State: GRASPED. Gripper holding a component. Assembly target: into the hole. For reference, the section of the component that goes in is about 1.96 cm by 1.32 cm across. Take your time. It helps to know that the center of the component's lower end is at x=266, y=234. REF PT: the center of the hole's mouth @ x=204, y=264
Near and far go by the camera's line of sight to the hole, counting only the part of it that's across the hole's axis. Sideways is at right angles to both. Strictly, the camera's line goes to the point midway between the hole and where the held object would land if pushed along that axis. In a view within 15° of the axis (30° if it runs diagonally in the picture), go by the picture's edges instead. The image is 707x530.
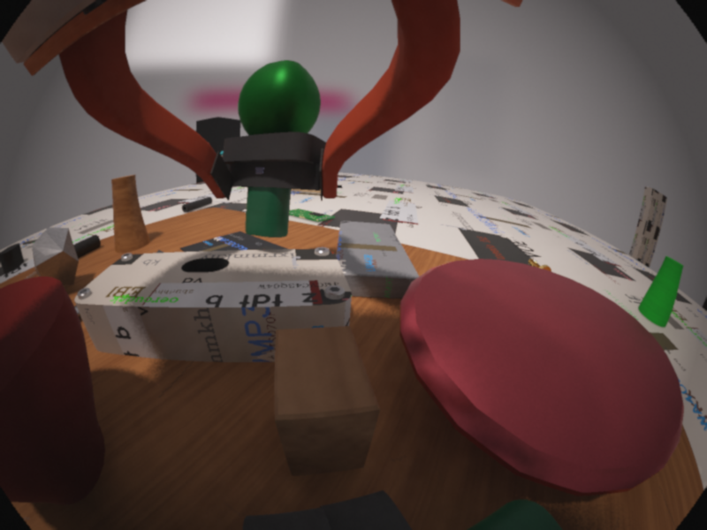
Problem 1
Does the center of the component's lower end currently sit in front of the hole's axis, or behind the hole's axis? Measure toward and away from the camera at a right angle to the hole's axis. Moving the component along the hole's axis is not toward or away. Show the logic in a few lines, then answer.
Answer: Bottom at x=266, y=234, hole at x=204, y=264
Gap along the axis ≈ 6.8 mm
Pushed straight in, it lands at x=266, y=249
Its miss has a component of 8.5 px away from the viewer
Scale that way ≈ 0.89 px/mm
Offset = 8.5 / 0.89 = 9.6 mm
=> behind
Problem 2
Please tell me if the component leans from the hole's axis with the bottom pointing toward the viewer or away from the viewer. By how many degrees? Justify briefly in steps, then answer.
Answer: If it were straight, the component would be seen about 73° from end-on
It's seen about 81° from end-on
Its rear end leans 81 - 73 = 8° away from the viewer, so its bottom points toward the viewer
=> toward, 8°
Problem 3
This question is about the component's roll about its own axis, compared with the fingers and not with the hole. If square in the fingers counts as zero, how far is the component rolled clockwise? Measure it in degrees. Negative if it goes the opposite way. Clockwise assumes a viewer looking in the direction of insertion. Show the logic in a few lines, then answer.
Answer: Across its bottom, its midline runs from x=249, y=231 to x=284, y=236
Square in the fingers, that would run from x=246, y=232 to x=287, y=235
So it's rolled about 20° clockwise
=> 20
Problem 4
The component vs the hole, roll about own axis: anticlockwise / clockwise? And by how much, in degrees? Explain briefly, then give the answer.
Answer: Across its bottom, its midline runs from x=249, y=231 to x=284, y=236
Matched to the hole, that would run from x=245, y=233 to x=287, y=235
So it's rolled about 30° clockwise
=> clockwise, 30°
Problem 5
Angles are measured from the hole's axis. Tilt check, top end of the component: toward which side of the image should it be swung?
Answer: Left
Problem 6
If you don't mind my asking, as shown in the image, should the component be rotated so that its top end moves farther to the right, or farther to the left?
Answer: Its top end should move 6° farther to the left.
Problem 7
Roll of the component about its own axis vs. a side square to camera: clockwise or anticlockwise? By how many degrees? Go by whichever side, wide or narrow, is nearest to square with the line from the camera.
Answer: clockwise, 35°
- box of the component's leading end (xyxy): [246, 231, 286, 237]
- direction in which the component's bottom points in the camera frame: [-0.11, 0.96, 0.25]
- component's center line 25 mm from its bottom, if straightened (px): x=265, y=175
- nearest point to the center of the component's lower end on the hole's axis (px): x=202, y=248
